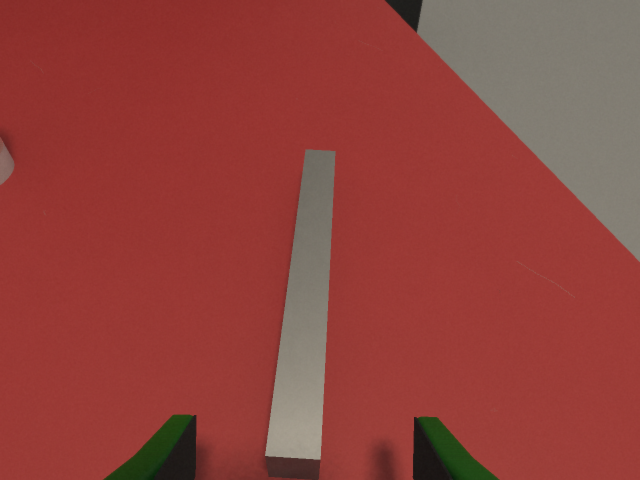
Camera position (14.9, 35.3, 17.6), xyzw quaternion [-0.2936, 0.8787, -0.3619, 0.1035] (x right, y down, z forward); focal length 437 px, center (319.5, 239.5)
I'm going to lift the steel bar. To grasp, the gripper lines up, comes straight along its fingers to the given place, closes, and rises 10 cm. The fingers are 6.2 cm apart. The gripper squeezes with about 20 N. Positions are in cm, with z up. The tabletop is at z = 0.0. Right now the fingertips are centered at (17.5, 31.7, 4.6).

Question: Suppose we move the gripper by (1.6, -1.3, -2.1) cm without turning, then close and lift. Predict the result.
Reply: It swings in the fingers, since they grip too far from its center of mass.

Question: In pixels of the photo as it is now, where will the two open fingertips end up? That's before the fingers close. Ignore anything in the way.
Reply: (202, 406) and (379, 407)
